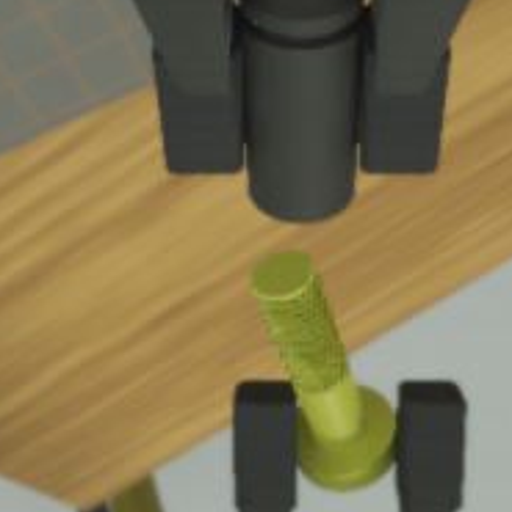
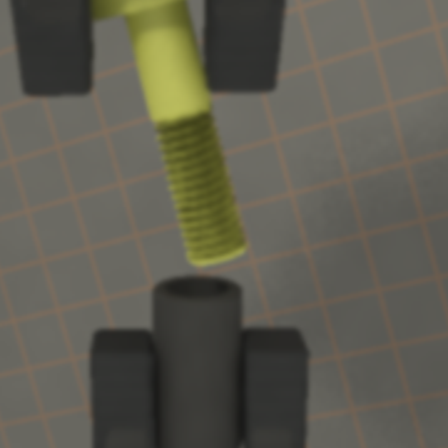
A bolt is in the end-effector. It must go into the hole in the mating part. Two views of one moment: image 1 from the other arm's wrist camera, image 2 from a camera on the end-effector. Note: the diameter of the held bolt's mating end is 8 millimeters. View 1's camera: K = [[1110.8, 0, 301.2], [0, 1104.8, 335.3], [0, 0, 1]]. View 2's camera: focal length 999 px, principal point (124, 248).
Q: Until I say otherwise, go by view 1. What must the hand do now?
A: Swing the bolt's tail end 14.0° left, pivoting on its tip. Shift the bolt 2.4 mm right and 7.0 mm farther from the camera. Then slide it straight in.
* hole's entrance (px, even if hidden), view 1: (301, 189)
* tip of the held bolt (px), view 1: (281, 273)
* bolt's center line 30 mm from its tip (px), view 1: (337, 419)
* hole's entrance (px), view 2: (197, 287)
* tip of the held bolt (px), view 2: (218, 254)
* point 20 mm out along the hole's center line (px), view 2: (197, 141)
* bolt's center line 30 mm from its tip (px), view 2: (158, 21)
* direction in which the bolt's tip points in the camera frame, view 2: [0.26, 0.93, 0.24]
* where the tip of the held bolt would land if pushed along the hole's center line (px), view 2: (217, 303)
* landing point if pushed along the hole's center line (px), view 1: (280, 231)
